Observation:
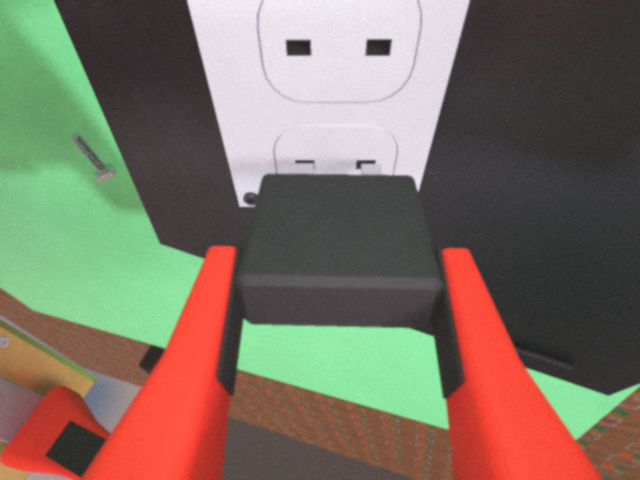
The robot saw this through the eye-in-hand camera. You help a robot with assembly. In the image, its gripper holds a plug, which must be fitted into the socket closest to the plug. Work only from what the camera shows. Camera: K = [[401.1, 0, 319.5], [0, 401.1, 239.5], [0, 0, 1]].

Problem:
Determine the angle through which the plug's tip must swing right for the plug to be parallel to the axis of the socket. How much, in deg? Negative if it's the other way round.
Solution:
-1
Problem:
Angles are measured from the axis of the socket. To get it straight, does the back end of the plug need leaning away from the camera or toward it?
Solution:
Away from the camera
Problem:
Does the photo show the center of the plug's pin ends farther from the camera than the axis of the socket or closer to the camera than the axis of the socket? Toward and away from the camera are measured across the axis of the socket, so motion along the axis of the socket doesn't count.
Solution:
closer
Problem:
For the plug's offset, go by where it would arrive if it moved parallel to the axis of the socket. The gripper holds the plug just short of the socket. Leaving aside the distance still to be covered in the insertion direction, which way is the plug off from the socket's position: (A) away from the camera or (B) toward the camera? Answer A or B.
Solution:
B
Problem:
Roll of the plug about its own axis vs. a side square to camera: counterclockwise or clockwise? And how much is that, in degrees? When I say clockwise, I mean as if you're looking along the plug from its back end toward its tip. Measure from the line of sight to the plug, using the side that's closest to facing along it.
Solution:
clockwise, 1 degree
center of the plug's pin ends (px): (337, 168)
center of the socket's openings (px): (335, 164)
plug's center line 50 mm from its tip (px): (337, 278)
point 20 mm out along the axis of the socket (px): (335, 206)
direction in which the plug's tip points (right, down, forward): [0.03, -0.66, 0.75]
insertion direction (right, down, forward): [0.01, -0.80, 0.60]
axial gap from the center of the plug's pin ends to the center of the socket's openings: 9.8 mm
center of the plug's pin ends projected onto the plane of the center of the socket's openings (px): (336, 148)
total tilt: 12 degrees
